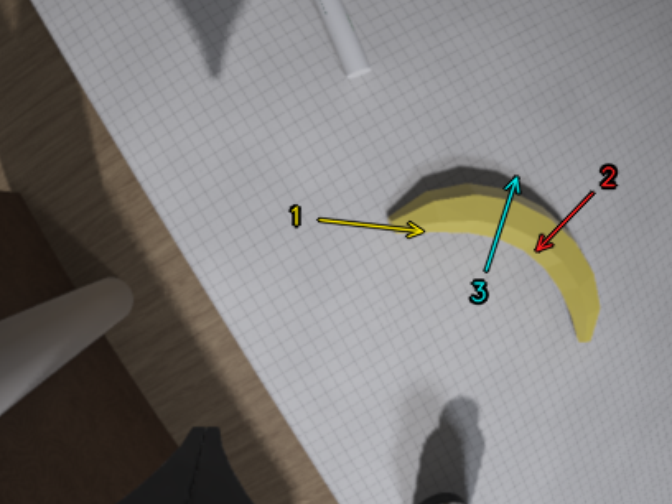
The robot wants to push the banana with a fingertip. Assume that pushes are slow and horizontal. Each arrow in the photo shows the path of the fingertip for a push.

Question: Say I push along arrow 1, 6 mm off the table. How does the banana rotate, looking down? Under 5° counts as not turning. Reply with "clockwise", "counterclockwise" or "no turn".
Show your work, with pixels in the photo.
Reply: The push goes from (319, 219) to (421, 231).
In the photo, it goes mostly right.
The center of mass is at (526, 243). Projected to the push's height, it's at (521, 242).
The push's line passes through the center of mass.
Pushing right, through the center of mass, slides it with almost no turn.
Answer: no turn
